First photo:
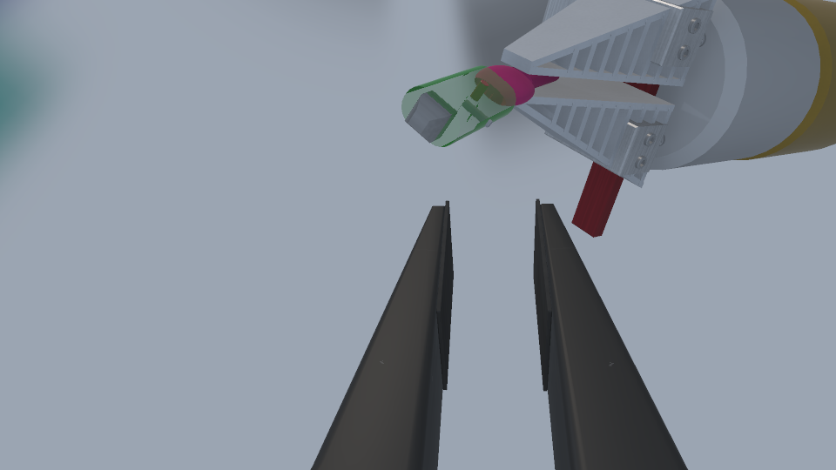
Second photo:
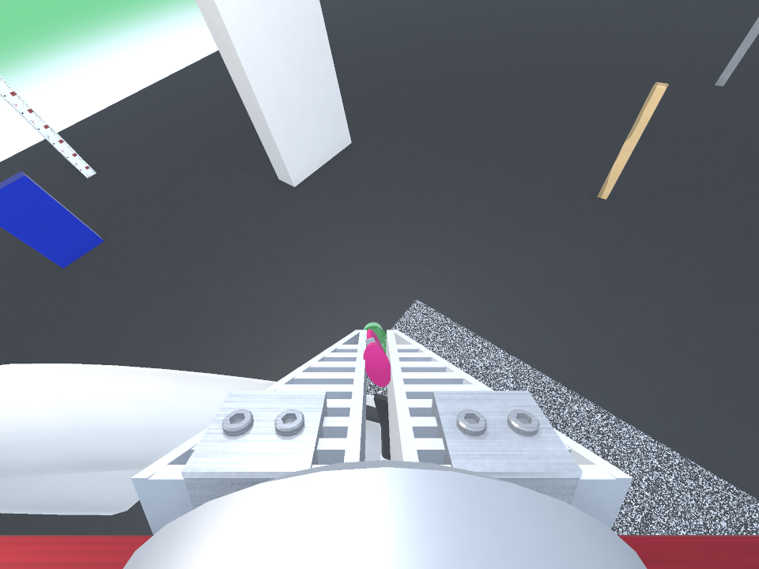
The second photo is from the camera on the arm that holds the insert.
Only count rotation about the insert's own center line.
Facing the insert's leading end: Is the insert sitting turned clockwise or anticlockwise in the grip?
Clockwise
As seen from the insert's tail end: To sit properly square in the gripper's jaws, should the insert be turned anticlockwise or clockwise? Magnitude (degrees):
Clockwise, 20.9°
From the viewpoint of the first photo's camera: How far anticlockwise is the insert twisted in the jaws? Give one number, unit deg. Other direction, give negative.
-20.9
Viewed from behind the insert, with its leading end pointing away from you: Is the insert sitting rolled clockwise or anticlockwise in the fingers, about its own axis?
Anticlockwise
